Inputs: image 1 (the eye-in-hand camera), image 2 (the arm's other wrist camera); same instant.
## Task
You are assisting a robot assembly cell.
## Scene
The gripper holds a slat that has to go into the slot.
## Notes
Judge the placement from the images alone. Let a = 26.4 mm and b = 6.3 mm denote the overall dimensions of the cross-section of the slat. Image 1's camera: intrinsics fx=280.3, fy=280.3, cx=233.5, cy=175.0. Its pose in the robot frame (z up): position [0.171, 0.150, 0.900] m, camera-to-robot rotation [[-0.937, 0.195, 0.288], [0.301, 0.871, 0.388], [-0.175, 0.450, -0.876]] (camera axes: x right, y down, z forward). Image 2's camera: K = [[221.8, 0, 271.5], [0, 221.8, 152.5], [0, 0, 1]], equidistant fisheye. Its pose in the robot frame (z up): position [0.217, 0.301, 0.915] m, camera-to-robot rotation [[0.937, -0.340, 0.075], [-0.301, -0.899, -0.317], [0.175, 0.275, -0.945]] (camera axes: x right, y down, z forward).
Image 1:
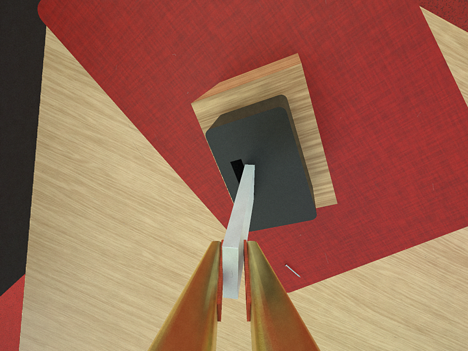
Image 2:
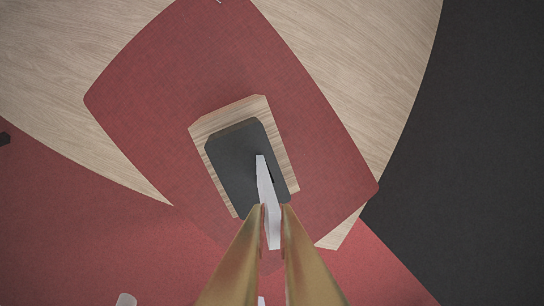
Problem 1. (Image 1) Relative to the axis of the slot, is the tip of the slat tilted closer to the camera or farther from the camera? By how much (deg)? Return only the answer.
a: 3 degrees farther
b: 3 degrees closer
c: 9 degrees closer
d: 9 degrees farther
a
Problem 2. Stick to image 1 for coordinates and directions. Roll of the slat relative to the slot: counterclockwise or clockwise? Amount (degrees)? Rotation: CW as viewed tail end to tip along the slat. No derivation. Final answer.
clockwise, 20 degrees
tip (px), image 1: (249, 182)
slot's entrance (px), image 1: (242, 178)
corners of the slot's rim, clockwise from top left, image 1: (230, 161), (241, 158), (254, 194), (244, 197)
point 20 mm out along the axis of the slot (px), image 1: (237, 193)
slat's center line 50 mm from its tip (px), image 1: (240, 224)
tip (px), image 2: (260, 169)
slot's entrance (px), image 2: (265, 171)
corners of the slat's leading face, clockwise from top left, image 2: (256, 155), (263, 154), (263, 182), (256, 183)
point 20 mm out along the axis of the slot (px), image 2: (268, 179)
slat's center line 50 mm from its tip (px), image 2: (266, 198)
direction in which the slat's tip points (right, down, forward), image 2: [-0.14, -0.33, 0.93]
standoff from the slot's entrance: 1.0 mm
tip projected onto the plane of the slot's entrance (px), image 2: (259, 169)
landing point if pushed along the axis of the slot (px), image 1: (249, 182)
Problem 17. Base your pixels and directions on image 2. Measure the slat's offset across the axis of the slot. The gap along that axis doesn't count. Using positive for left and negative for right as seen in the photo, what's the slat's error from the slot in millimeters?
+3.7 mm
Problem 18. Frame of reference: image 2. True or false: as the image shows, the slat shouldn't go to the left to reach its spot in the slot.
True
